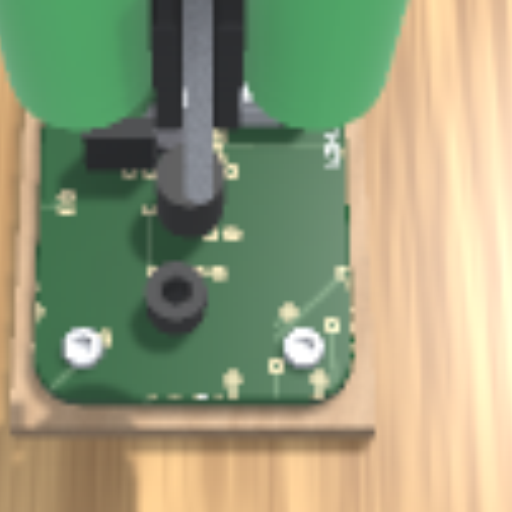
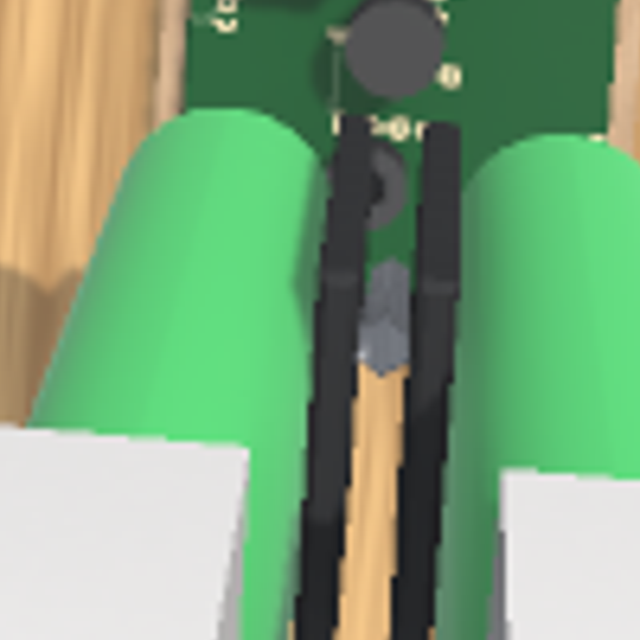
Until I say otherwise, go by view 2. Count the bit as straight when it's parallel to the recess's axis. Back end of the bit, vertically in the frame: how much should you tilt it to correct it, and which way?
12°, down

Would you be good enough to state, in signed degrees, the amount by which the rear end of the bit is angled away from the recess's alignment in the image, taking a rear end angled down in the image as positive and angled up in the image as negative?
-12°

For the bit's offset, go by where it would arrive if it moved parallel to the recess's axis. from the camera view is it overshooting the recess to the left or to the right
to the right
